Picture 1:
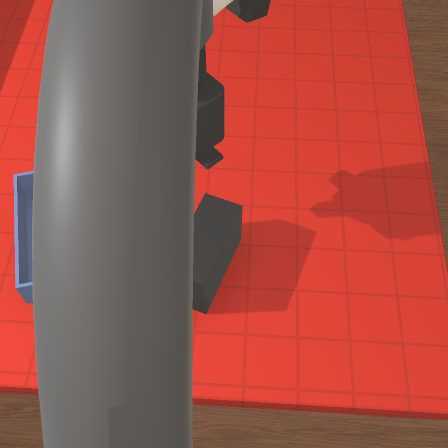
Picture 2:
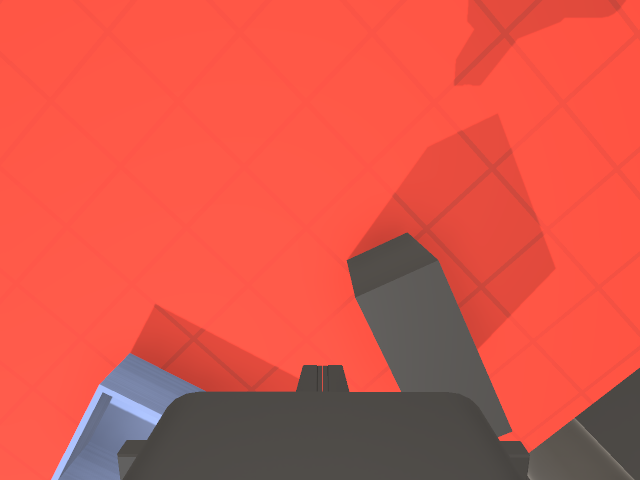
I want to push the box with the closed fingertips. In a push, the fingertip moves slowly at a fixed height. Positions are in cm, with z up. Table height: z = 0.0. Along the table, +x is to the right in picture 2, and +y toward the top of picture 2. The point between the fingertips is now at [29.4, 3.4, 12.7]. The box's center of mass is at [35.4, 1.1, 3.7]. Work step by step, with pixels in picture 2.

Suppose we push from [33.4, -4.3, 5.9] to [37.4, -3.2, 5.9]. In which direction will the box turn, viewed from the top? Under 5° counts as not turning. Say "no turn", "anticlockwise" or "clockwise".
Center of mass: [420, 335]
Path: [391, 437] to [460, 421]
Looking along the push, its line passes 4.7 cm right of the center of mass.
Pushing on the right turns it counterclockwise.
Answer: anticlockwise
